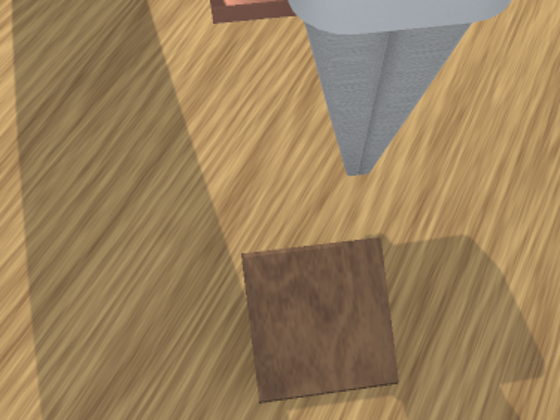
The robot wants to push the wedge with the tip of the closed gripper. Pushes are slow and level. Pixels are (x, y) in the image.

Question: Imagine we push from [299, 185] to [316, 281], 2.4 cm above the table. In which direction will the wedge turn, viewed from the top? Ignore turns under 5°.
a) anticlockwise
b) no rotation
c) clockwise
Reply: b
